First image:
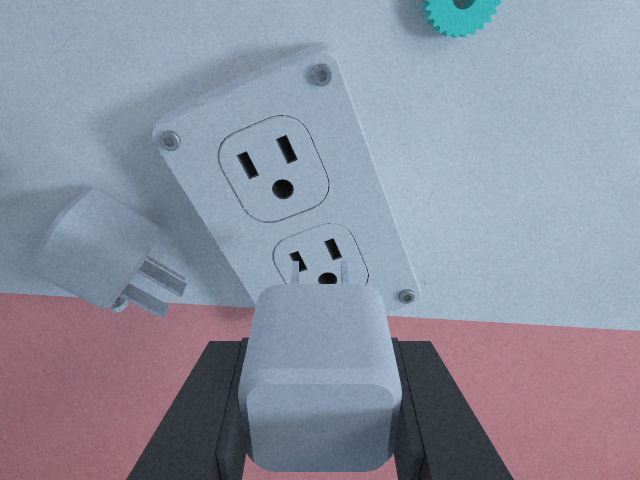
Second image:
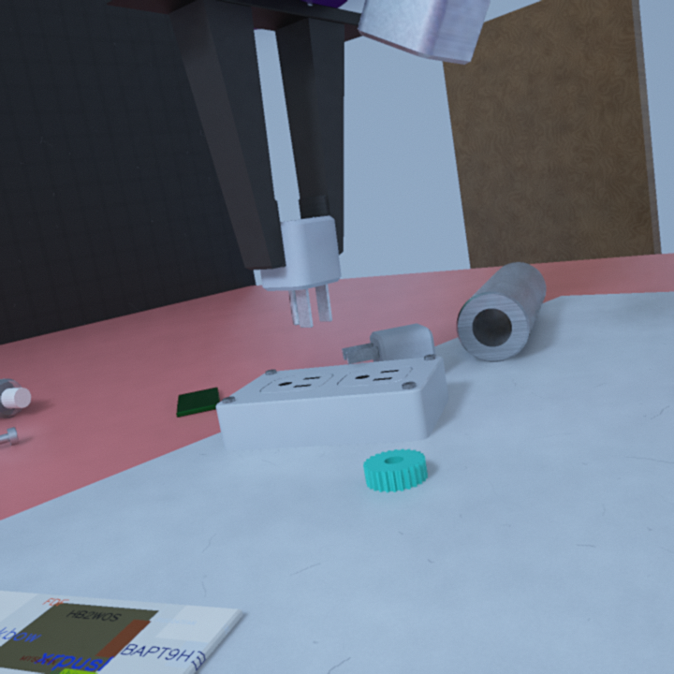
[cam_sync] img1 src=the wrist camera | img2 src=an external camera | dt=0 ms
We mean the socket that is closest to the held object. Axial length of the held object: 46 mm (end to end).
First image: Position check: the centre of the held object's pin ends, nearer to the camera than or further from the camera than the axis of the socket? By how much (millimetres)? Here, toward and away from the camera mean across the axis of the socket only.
12.3 mm nearer

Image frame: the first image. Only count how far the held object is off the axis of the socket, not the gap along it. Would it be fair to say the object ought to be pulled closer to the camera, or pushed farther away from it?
pushed

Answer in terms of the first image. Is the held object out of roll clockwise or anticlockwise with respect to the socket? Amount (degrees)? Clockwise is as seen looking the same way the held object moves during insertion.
22 degrees clockwise

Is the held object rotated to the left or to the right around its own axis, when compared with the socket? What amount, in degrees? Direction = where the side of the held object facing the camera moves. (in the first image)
22 degrees right

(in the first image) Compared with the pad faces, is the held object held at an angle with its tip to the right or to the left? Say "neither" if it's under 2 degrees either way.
neither

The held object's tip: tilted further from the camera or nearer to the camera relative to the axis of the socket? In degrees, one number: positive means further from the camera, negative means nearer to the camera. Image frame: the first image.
+2

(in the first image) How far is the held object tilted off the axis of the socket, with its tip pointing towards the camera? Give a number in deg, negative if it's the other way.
-2

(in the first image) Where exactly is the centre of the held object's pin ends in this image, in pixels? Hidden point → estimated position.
(319, 285)

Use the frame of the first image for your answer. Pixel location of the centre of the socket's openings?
(321, 267)

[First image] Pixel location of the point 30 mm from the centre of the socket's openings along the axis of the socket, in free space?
(323, 327)

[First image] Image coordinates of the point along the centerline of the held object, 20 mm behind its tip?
(319, 335)

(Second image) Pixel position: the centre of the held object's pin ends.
(307, 324)

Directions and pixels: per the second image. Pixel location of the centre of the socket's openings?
(297, 382)

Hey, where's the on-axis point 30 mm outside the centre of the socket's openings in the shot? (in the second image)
(285, 318)

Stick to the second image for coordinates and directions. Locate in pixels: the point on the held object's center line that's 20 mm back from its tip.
(301, 279)

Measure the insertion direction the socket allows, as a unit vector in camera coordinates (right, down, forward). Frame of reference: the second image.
[0.17, 0.97, 0.16]

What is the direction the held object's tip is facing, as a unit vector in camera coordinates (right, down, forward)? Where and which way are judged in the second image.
[0.13, 0.98, 0.17]

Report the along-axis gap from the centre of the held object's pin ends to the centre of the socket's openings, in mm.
26.8

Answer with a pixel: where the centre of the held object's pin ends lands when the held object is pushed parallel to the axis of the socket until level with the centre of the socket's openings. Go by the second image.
(318, 383)

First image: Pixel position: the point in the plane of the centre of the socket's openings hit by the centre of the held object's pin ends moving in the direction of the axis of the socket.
(318, 236)

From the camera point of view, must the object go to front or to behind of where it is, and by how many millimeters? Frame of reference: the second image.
To behind, 8.0 mm

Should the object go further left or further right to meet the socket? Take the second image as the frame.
left

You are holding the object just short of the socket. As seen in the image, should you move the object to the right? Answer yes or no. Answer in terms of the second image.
No
